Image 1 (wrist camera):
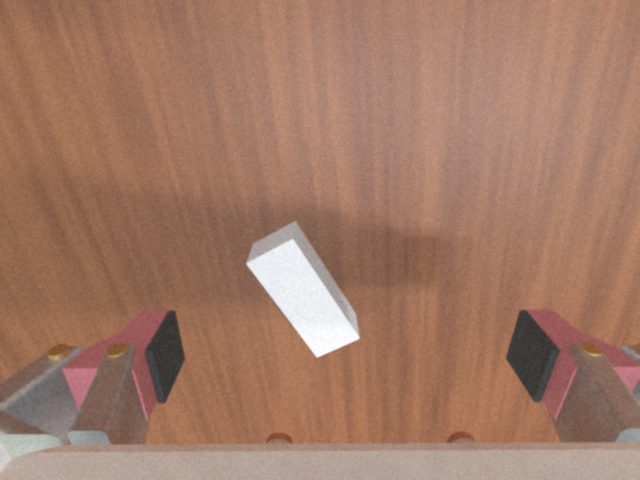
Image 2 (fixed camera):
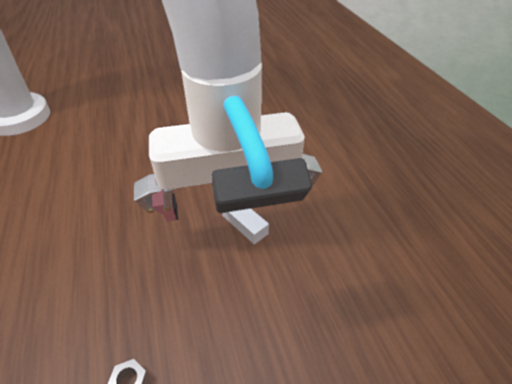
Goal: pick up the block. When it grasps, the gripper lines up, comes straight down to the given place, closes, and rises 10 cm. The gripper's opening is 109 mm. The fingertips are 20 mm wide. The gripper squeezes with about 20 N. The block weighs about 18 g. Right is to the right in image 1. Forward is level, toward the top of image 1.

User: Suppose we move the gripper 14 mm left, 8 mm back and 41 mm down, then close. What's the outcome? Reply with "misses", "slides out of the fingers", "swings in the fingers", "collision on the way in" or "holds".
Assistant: holds

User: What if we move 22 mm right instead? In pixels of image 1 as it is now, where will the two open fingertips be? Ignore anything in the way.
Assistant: (247, 334) and (577, 333)

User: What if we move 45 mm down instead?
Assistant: (215, 267) and (462, 267)
